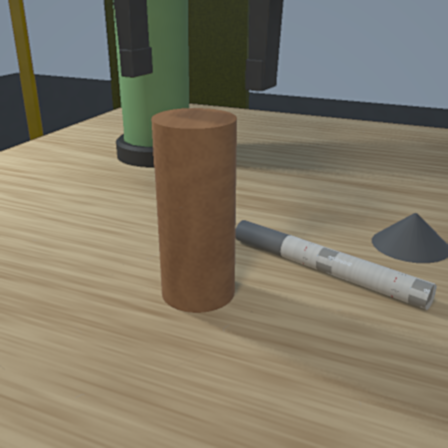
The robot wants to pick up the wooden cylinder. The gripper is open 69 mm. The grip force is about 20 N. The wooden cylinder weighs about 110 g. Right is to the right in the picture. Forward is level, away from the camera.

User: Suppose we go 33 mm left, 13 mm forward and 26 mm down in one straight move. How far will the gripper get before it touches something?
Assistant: About 29 mm
